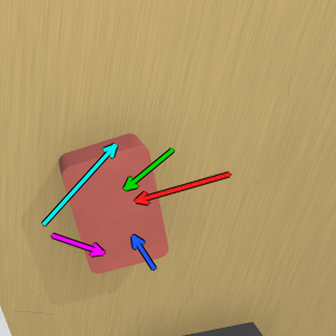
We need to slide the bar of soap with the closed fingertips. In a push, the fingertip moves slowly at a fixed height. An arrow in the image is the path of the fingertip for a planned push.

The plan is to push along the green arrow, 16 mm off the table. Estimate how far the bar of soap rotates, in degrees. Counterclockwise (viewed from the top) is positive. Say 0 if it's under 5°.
16
